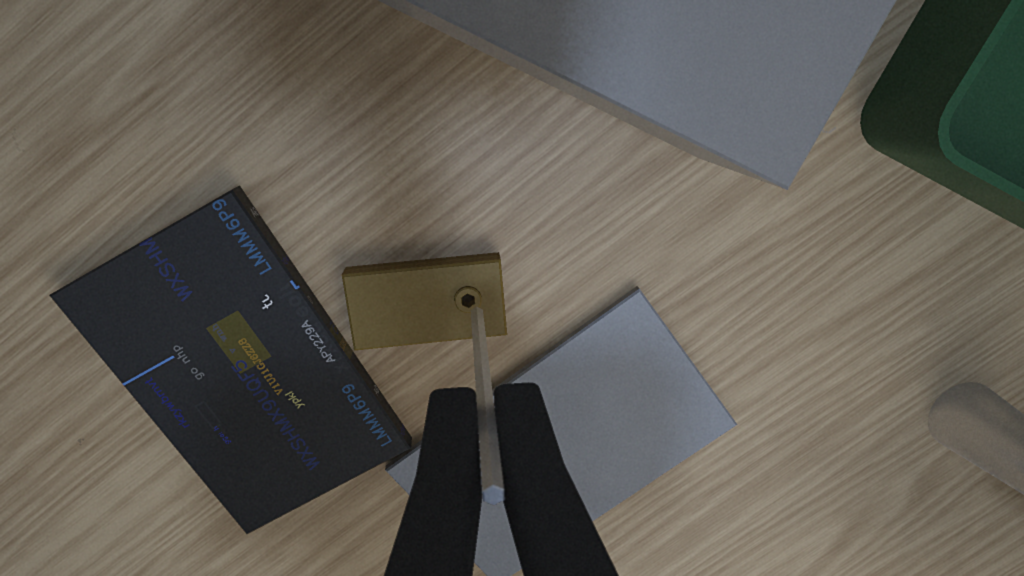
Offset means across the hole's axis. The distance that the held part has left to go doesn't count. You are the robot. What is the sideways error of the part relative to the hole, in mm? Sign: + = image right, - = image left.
+2.1 mm
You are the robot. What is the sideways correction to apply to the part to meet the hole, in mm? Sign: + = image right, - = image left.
-2.1 mm
